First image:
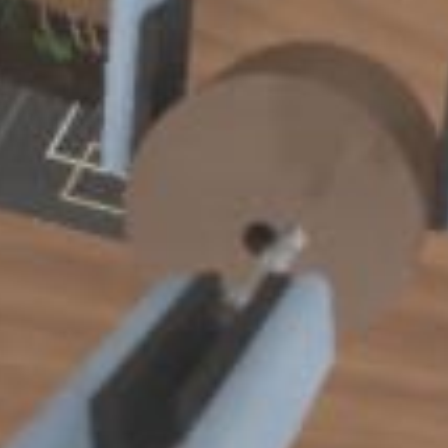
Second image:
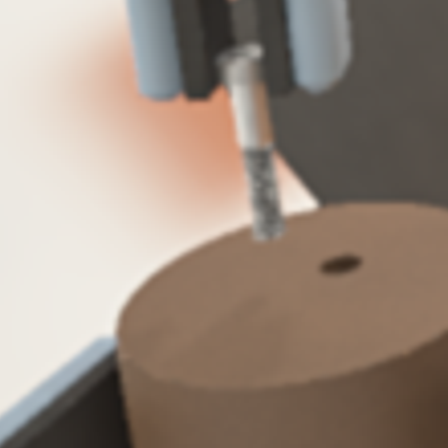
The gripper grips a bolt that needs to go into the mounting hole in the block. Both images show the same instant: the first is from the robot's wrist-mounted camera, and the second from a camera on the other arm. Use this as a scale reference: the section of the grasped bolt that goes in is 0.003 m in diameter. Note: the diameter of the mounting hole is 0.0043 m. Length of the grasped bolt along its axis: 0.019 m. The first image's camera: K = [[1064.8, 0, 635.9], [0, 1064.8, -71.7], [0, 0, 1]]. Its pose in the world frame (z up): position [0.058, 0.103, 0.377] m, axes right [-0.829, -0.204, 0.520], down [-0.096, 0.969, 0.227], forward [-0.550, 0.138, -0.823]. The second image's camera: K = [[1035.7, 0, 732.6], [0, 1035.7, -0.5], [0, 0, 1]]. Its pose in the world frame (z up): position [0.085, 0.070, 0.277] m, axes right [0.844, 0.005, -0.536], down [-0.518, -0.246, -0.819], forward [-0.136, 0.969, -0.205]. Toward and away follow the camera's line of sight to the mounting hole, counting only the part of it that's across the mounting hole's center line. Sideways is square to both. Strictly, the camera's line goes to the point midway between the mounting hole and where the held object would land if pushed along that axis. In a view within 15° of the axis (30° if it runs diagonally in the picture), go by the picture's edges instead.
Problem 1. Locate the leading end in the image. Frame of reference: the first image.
[291, 237]
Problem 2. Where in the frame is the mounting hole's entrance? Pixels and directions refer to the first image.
[259, 239]
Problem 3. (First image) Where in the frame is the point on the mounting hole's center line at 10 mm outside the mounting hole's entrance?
[229, 277]
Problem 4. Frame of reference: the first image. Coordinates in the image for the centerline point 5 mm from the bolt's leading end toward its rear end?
[278, 256]
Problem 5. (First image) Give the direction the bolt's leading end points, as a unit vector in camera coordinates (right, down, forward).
[-0.03, -0.14, 0.99]
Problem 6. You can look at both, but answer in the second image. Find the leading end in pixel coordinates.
[270, 234]
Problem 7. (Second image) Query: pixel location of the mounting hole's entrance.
[340, 265]
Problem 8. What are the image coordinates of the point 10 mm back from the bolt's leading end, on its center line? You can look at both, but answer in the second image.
[255, 140]
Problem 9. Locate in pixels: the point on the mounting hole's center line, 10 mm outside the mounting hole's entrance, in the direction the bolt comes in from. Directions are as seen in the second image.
[330, 176]
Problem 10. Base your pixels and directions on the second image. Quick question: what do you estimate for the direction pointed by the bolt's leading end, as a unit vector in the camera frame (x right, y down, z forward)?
[0.03, 0.97, 0.25]
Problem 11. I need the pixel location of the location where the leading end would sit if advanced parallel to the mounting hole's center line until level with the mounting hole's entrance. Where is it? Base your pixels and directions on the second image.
[277, 284]
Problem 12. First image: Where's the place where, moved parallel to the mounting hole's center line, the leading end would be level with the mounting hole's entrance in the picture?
[305, 217]
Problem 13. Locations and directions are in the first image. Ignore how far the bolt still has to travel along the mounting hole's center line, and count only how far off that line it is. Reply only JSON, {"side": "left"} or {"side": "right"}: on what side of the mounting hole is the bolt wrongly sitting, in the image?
{"side": "right"}
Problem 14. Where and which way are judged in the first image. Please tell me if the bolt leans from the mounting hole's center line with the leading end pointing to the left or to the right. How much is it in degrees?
left, 1°
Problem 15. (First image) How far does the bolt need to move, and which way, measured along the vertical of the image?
2.7 mm toward the bottom
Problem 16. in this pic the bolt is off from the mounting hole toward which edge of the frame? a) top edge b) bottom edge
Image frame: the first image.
a
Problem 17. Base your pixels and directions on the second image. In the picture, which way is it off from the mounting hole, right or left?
left
